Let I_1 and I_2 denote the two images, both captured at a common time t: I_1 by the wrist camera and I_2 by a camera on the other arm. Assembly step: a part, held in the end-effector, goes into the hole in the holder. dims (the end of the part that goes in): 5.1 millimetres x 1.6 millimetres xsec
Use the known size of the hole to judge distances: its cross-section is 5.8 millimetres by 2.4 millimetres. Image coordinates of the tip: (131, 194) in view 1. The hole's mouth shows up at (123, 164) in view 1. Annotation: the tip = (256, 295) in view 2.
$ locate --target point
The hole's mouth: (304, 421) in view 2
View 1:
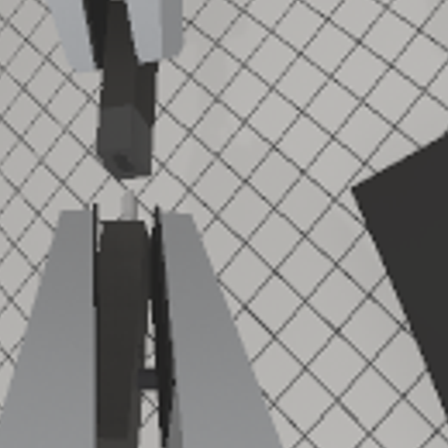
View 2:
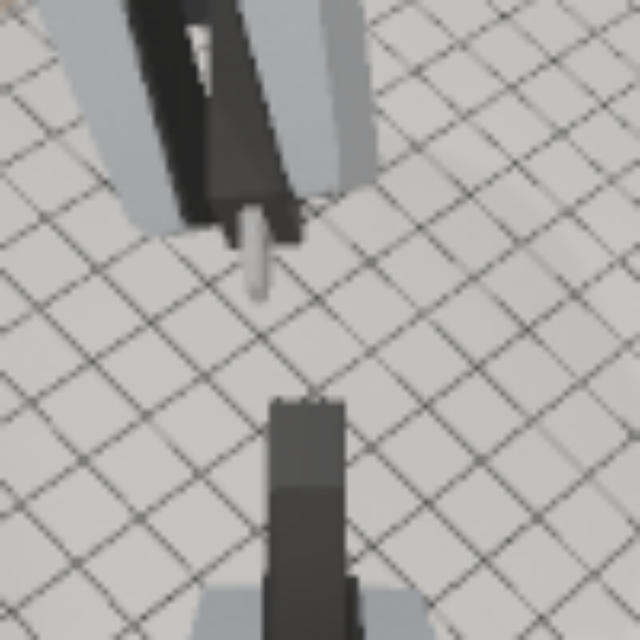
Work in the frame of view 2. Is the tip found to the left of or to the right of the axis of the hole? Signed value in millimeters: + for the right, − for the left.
-3.8
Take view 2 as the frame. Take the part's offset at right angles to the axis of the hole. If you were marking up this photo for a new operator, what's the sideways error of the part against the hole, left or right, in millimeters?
Left, 3.8 mm
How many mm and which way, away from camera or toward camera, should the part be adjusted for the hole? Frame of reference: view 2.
5.4 mm away from the camera.
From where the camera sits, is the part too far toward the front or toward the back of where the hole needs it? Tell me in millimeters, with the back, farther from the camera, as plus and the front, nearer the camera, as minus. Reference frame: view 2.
-5.4 mm
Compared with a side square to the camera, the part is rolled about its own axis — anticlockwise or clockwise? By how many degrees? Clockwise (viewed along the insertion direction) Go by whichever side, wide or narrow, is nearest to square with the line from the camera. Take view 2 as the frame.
Hard to tell from this view: somewhere between 47° clockwise and 1° clockwise. I'd look again from closer, or from another side.
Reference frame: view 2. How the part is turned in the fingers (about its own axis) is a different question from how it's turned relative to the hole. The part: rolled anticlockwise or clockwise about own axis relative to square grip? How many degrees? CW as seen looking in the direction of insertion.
Hard to tell from this view: somewhere between 20° clockwise and 22° anticlockwise. A closer look or another angle would help.
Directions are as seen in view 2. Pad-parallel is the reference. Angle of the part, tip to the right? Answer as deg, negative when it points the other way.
-4
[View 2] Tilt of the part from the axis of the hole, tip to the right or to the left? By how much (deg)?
0°
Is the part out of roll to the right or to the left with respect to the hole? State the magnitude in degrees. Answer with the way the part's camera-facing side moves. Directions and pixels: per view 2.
Hard to tell from this view: probably between 38° left and 4° right. A closer look or another angle would help.
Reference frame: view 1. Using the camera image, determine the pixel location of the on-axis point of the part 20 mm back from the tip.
(121, 324)
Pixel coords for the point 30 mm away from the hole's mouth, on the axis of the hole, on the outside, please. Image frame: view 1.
(107, 350)
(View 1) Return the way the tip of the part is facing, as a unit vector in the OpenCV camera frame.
[0.11, -0.91, 0.39]
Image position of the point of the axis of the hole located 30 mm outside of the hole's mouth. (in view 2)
(301, 94)
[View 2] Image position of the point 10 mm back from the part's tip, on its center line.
(255, 183)
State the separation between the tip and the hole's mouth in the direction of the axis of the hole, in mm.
8.4
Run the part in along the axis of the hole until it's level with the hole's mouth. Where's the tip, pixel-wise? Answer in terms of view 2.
(256, 394)
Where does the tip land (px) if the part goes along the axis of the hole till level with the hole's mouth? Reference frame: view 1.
(135, 144)
